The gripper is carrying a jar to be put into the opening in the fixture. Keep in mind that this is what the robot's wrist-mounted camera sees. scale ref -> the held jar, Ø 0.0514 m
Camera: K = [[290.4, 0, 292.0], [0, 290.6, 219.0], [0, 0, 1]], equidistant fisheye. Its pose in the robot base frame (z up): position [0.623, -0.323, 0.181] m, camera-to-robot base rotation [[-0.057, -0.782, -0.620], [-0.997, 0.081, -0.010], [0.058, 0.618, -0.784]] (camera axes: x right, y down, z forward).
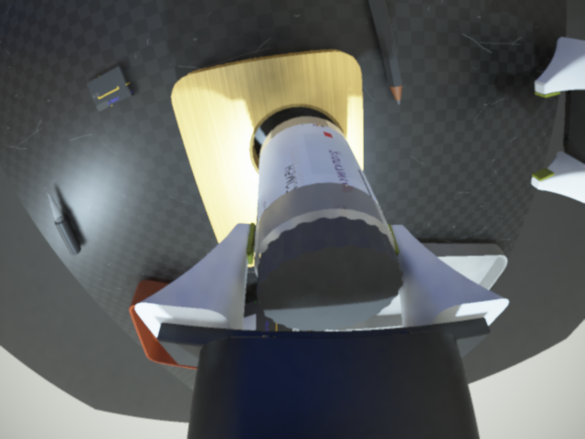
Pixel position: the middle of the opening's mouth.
(298, 150)
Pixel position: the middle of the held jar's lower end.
(305, 157)
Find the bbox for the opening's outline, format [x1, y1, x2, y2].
[252, 107, 342, 189]
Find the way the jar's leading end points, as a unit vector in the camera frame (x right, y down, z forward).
[-0.06, -0.65, 0.75]
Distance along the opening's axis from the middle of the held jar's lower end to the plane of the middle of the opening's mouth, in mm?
7.4 mm
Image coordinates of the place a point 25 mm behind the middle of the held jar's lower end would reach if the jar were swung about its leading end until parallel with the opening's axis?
(310, 179)
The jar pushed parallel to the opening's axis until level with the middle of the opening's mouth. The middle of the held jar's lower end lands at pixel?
(304, 152)
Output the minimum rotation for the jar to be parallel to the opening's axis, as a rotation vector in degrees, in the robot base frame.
[0, 3, 0]
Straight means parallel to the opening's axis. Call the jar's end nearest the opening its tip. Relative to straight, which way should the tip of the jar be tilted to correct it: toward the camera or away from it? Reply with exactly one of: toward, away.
away
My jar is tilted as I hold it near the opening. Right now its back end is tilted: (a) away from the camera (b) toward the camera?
a
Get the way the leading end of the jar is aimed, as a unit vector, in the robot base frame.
[0.05, 0.00, -1.00]
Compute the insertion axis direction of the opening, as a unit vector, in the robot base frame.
[0.00, 0.00, -1.00]
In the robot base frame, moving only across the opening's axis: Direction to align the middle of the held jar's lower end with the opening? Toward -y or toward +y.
+y
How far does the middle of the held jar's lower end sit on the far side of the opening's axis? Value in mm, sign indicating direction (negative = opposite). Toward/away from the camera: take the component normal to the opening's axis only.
1.5
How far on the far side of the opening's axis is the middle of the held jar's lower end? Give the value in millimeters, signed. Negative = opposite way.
1.5
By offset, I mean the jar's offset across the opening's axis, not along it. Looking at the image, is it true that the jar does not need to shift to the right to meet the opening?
Yes
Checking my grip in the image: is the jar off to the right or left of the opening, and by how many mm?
Right, 3.4 mm
